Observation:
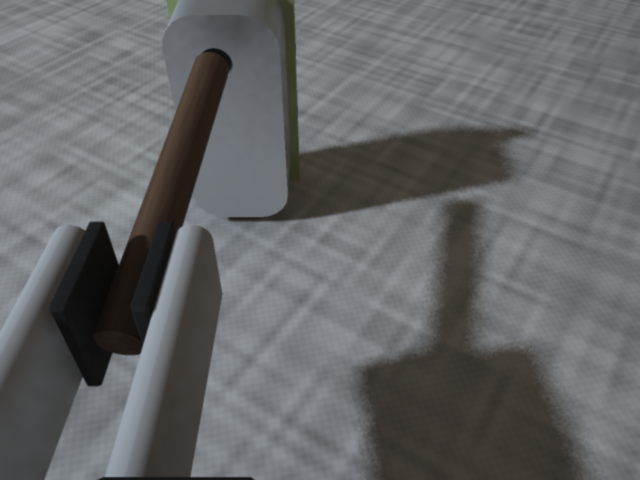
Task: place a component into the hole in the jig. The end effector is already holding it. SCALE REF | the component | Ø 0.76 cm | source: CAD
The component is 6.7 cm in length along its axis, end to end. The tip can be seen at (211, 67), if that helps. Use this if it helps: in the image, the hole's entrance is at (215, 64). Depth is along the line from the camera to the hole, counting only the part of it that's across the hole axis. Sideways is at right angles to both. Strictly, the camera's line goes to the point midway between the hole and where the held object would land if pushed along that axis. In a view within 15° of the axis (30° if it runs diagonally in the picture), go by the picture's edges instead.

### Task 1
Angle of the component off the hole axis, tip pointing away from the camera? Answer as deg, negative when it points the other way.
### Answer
-8
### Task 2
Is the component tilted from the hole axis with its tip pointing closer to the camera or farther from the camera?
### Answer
Closer
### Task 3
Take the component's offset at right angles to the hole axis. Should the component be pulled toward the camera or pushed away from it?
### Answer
pushed
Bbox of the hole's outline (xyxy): [198, 48, 232, 79]
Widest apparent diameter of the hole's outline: 35 px
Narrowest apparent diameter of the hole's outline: 30 px
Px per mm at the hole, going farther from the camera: 3.8
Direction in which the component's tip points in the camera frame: [0.08, -0.79, 0.61]
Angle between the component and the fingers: 11°
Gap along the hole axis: 8.6 mm
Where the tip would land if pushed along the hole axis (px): (217, 48)
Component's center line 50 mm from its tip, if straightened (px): (167, 225)
